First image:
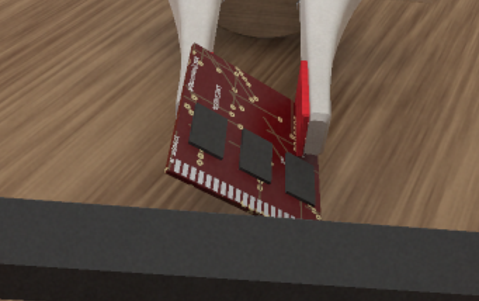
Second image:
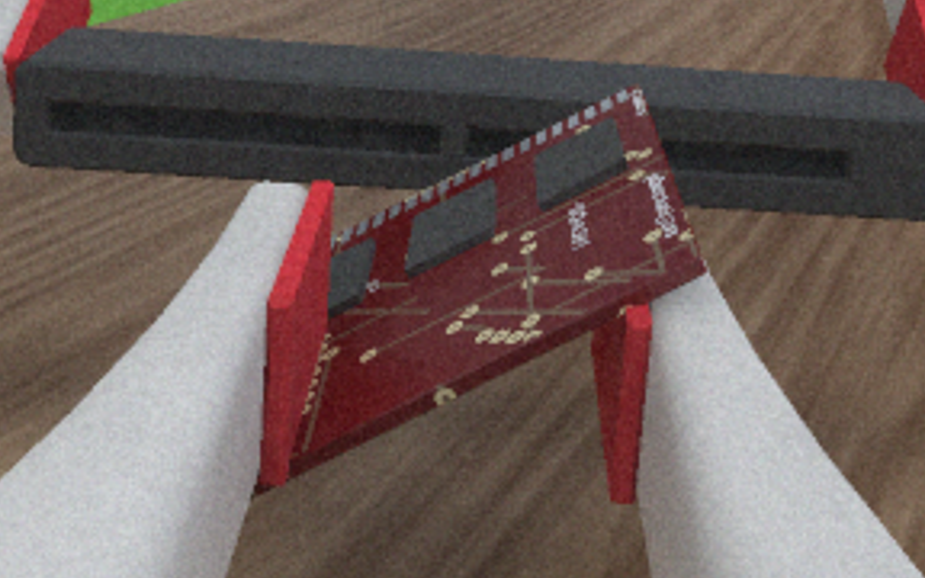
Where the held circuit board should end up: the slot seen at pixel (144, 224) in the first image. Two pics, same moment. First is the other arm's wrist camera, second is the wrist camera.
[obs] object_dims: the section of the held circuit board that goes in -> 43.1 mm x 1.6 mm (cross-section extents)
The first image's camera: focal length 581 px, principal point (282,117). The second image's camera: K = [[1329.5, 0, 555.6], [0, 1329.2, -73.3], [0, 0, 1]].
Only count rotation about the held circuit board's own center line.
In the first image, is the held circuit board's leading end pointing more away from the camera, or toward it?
Toward
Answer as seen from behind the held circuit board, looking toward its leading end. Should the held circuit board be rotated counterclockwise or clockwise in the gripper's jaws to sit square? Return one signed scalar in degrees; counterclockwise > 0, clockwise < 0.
-32
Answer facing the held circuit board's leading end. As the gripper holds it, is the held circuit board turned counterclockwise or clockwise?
Clockwise
